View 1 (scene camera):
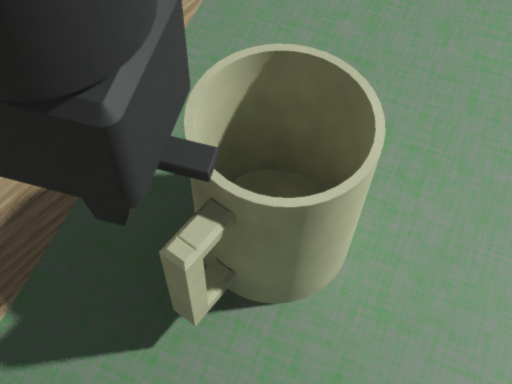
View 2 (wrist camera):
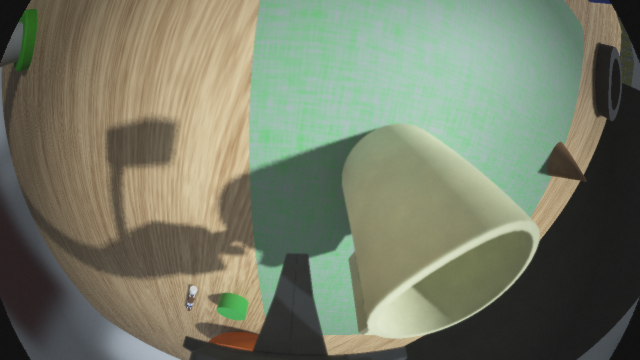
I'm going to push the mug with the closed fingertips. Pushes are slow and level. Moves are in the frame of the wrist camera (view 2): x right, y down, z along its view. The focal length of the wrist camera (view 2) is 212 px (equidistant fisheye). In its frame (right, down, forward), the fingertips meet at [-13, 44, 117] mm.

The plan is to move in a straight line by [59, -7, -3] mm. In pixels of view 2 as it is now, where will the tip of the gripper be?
[399, 243]

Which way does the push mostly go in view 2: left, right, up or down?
right

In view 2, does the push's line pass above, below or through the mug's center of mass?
Below it

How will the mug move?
It slides, and turns counterclockwise by about 30° (seen from above).

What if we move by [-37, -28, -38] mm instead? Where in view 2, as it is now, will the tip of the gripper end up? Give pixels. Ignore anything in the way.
[201, 218]

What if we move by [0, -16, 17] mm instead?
[299, 222]

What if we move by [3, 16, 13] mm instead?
[305, 271]
